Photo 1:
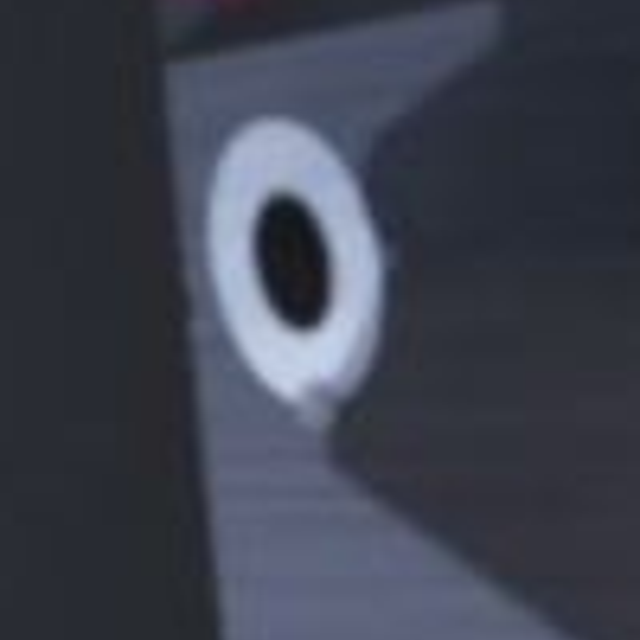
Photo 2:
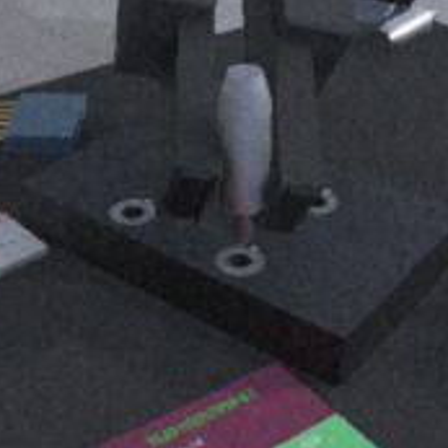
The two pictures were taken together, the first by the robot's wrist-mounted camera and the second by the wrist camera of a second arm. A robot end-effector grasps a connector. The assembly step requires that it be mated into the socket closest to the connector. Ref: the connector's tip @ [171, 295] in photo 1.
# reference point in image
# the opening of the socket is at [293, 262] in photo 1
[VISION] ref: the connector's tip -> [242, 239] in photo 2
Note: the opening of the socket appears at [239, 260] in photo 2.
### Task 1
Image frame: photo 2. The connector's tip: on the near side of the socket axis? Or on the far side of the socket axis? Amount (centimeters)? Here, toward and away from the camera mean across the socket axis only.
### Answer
0.0 cm
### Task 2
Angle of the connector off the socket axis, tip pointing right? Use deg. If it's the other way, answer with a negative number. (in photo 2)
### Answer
+1.0
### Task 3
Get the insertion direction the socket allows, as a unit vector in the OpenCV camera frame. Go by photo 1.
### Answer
[0.86, -0.05, 0.51]
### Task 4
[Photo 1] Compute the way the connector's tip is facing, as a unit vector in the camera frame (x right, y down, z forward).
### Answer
[0.86, -0.04, 0.52]
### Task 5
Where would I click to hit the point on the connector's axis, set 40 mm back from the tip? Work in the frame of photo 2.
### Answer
[244, 87]
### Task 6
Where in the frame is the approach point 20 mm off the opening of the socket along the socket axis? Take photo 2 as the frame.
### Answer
[242, 190]
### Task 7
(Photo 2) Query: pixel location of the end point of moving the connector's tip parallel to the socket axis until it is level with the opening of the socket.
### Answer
[241, 260]
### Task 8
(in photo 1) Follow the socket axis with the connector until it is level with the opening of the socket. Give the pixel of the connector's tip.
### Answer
[290, 272]
